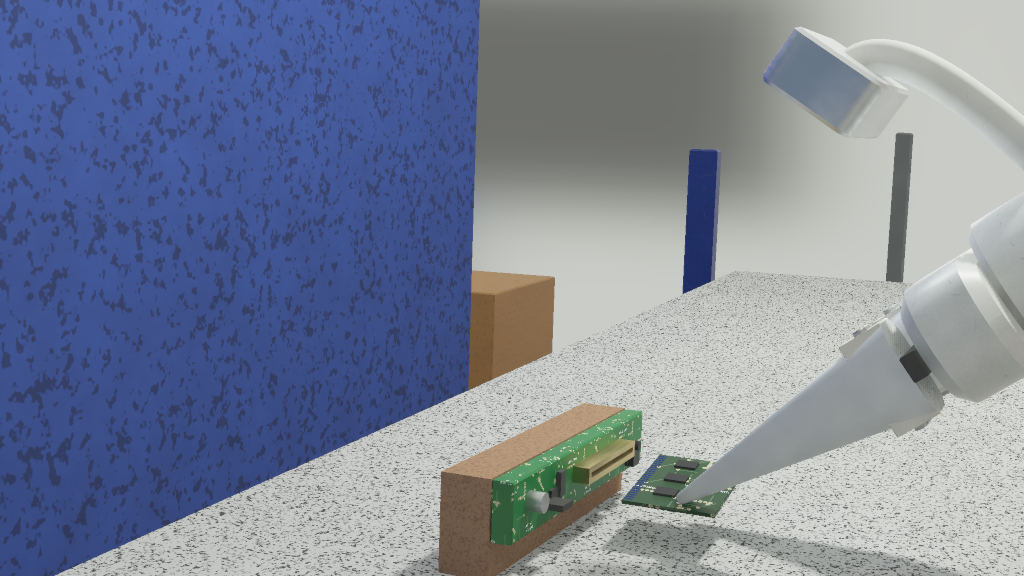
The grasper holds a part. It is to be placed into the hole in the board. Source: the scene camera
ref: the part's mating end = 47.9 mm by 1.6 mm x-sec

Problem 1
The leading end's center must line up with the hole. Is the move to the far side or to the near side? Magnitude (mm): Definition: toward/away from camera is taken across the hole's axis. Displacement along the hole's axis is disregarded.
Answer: 6 mm to the near side
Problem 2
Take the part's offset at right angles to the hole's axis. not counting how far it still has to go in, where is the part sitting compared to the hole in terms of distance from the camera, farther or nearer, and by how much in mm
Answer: farther, 6 mm
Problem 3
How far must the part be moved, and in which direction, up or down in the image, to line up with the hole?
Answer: 5 mm up
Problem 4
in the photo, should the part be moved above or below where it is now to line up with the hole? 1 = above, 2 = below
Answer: 1
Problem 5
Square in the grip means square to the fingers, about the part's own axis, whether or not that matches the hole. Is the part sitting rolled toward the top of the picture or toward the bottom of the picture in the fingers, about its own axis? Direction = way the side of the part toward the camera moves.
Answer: Down
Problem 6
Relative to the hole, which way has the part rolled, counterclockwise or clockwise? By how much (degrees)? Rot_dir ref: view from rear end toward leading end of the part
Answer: 10 deg counterclockwise
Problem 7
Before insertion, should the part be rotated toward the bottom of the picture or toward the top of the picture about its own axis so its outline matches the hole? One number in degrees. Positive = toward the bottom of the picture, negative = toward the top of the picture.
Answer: -10
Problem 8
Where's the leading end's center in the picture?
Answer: (641, 477)
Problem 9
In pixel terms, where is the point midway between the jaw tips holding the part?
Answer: (695, 486)
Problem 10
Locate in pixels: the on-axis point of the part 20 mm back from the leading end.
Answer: (688, 484)
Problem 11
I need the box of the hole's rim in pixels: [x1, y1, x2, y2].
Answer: [591, 446, 632, 478]
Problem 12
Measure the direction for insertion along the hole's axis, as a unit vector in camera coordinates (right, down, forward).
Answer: [-0.91, -0.08, 0.41]
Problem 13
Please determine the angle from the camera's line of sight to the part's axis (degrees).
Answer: 73
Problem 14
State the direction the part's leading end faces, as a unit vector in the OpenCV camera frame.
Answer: [-0.91, -0.08, 0.41]
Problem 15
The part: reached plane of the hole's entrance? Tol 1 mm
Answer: No
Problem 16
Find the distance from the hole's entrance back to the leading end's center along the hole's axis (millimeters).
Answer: 11
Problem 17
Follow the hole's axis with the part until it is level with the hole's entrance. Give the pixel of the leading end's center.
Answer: (615, 474)
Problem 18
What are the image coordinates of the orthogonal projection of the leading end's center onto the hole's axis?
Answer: (638, 465)
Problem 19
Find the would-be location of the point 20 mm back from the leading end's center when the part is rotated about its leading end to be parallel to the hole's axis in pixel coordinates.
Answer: (688, 484)
